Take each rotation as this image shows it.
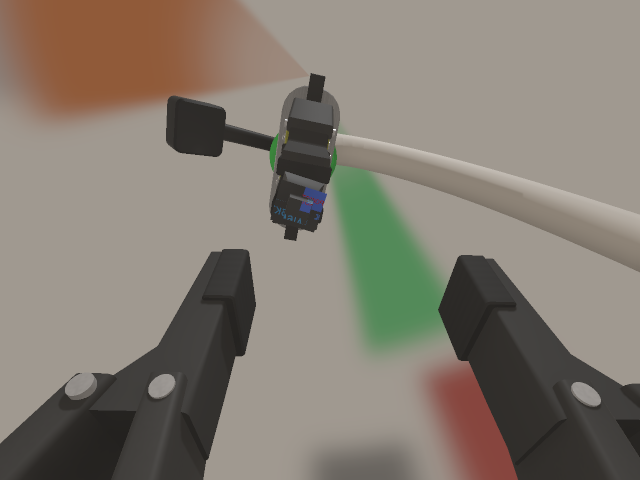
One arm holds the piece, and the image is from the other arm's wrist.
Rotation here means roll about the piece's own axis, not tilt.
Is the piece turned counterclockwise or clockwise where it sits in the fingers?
Clockwise
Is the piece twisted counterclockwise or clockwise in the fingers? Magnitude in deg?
7 degrees clockwise
